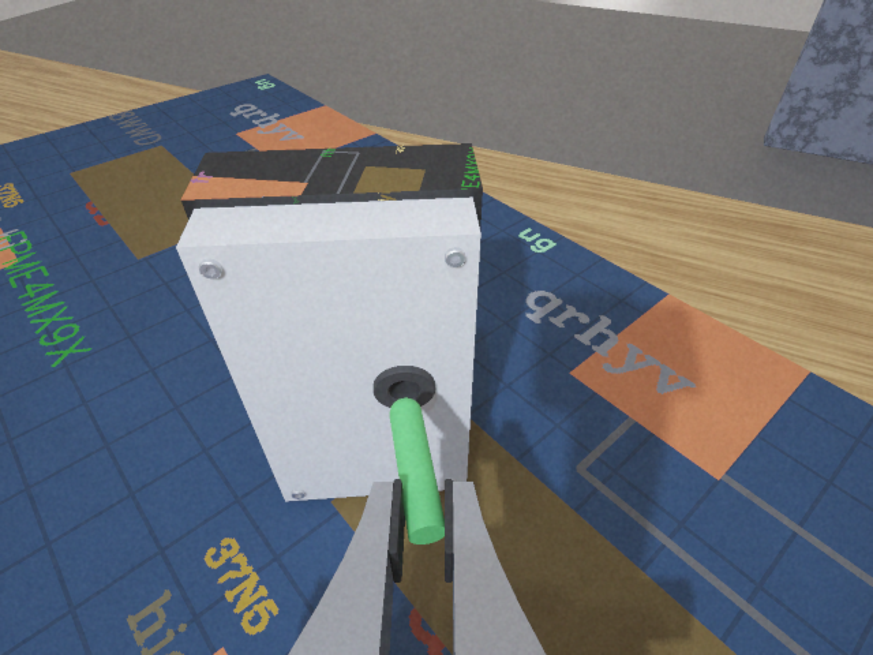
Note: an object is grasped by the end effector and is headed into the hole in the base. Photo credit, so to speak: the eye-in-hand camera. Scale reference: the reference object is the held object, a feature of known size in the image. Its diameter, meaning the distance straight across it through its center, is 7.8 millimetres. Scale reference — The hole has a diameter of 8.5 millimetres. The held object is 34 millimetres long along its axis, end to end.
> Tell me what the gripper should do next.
Swing the object's rear end 7° to the left, pivoting on its leading end. Move the object 11.8 mm further from the camera. Then push it straight in.
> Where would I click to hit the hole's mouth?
(404, 392)
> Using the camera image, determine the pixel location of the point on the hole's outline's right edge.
(419, 391)
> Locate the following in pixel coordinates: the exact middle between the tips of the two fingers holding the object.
(424, 496)
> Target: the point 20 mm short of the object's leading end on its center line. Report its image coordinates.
(416, 474)
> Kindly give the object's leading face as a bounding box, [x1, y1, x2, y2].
[396, 397, 410, 406]
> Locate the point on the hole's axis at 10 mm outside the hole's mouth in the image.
(405, 421)
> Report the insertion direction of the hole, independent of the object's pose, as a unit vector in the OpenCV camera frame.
[-0.08, -0.70, 0.71]
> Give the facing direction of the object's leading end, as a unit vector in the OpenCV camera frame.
[-0.20, -0.69, 0.69]
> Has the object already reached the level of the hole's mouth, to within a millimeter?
No
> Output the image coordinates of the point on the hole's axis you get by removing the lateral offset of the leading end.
(405, 430)
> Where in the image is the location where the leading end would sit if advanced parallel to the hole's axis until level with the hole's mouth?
(402, 363)
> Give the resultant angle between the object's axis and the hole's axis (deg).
7°
